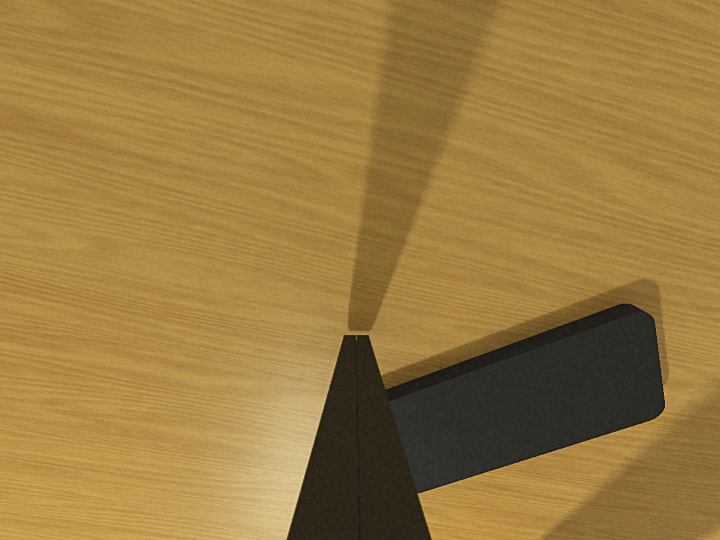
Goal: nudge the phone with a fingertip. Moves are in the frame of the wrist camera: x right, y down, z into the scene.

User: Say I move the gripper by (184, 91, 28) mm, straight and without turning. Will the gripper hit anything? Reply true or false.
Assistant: true

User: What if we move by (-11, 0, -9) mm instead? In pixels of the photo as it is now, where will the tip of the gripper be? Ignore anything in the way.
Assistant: (331, 345)

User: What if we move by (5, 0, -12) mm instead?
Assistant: (367, 347)
